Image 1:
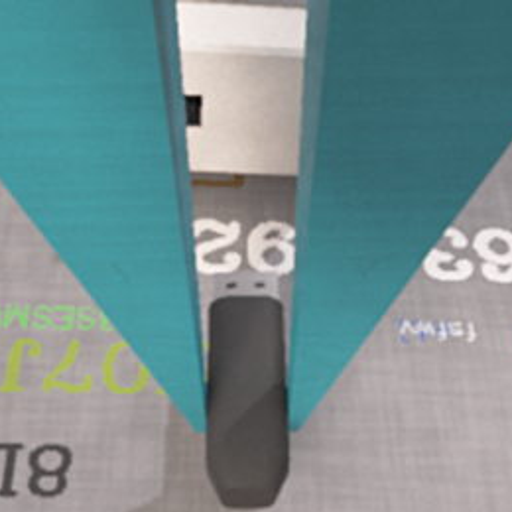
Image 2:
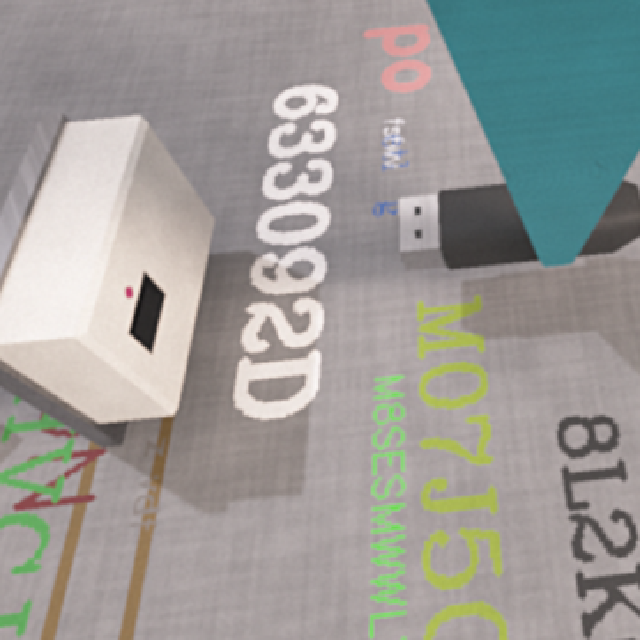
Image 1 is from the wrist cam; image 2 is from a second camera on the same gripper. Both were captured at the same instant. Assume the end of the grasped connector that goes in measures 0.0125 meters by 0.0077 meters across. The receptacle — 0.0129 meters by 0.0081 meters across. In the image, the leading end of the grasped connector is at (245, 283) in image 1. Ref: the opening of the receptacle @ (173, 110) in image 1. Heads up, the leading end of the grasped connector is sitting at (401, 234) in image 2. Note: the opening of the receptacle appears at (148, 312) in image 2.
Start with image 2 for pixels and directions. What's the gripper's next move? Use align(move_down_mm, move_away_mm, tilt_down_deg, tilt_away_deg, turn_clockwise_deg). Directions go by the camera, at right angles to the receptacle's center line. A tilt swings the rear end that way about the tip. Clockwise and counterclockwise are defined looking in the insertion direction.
align(9.8, -14.0, 0, 0, 5)
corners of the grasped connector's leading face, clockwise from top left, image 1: (213, 270), (277, 269), (276, 296), (215, 297)
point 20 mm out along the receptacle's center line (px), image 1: (169, 172)
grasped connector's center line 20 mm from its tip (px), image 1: (246, 364)
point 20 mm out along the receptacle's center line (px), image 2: (259, 301)
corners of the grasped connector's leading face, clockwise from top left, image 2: (397, 198), (405, 219), (405, 271), (398, 251)
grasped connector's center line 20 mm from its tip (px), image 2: (501, 224)
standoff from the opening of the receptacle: 44.3 mm
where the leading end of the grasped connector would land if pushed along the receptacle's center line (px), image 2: (179, 257)
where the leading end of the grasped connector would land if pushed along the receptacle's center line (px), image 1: (244, 135)

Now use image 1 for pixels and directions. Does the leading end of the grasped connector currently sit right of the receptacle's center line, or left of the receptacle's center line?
right

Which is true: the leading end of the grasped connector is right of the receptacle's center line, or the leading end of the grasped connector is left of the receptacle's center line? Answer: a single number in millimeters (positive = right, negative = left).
16.1

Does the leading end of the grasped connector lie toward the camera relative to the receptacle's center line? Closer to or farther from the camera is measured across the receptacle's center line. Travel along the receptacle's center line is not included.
no
